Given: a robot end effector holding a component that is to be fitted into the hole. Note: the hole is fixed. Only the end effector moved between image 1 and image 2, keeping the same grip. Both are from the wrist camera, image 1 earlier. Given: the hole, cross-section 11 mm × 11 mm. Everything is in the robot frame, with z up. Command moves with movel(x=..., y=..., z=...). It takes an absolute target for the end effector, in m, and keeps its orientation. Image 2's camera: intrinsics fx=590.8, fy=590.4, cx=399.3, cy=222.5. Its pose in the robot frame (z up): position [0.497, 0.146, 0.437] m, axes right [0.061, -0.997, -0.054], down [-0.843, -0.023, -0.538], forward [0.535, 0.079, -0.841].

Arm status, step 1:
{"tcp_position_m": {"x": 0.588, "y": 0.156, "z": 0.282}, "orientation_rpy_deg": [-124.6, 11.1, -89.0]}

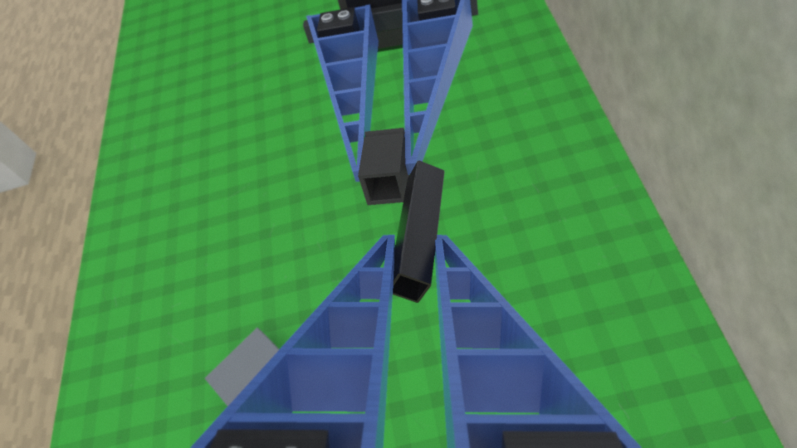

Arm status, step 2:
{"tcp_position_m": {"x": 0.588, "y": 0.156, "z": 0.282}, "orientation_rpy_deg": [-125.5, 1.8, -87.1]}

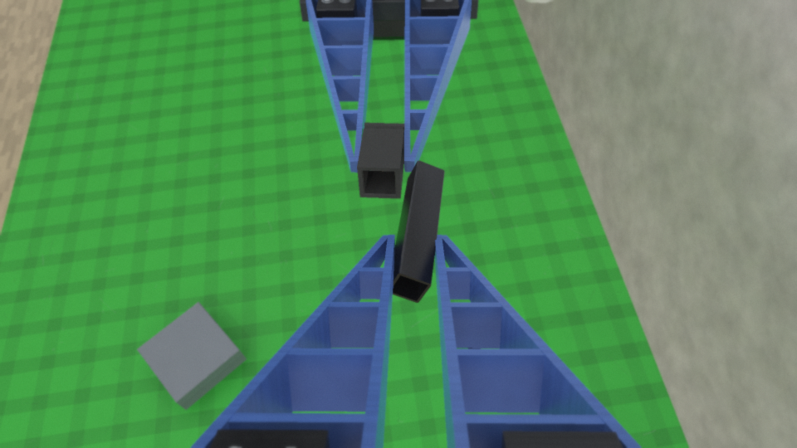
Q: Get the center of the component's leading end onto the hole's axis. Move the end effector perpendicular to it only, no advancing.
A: movel(x=0.587, y=0.172, z=0.277)

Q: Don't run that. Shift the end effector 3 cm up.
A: movel(x=0.588, y=0.156, z=0.312)
